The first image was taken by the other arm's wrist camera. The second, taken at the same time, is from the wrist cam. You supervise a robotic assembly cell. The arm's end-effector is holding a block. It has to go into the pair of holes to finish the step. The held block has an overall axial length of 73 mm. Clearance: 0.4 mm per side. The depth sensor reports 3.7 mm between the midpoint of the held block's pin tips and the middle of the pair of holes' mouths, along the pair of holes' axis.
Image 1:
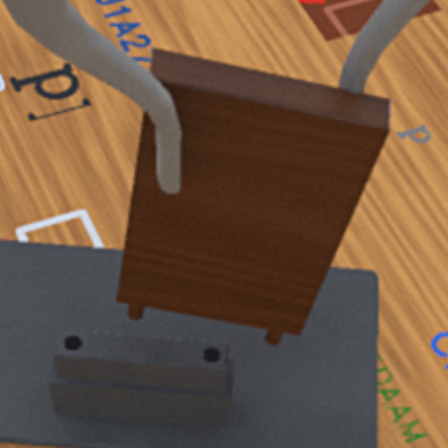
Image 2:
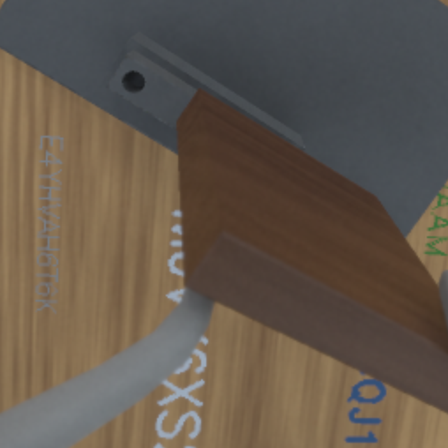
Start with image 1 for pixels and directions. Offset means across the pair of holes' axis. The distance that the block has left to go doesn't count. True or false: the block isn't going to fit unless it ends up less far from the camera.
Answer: True

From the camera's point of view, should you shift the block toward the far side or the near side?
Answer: The near side

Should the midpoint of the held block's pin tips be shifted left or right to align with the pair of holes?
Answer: Left

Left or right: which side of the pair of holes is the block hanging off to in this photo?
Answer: right

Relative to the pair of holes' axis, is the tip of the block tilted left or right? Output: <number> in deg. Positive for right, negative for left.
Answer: -8

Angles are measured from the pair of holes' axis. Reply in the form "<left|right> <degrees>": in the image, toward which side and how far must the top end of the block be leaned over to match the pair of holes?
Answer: left 8

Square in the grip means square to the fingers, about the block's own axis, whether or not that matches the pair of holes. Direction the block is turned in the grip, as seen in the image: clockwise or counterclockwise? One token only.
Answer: clockwise

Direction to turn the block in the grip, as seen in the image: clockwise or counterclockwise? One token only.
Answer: counterclockwise

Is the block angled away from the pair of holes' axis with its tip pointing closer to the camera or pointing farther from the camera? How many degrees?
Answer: 2° farther

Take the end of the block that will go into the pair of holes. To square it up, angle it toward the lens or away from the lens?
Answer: Toward the lens

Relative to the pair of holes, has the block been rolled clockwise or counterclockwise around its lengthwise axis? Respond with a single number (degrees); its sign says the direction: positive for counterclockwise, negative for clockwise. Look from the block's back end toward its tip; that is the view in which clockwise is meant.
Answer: -1

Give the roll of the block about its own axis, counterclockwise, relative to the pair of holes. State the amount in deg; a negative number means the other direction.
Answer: -1

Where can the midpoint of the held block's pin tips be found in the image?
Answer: [204, 327]

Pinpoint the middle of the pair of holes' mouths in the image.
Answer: [142, 348]

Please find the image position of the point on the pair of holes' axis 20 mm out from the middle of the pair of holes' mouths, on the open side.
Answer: [140, 295]

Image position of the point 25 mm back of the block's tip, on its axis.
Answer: [223, 261]

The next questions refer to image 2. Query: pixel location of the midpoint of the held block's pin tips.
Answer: [275, 146]

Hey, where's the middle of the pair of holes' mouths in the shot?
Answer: [204, 125]

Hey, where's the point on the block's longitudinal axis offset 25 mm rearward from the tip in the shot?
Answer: [294, 190]

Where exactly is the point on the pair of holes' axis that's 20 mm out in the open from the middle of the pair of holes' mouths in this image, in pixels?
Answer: [198, 148]

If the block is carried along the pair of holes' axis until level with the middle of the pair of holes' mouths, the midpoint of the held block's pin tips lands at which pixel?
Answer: [274, 142]

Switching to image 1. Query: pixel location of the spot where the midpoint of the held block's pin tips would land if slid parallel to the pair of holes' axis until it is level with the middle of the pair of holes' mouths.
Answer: [203, 337]
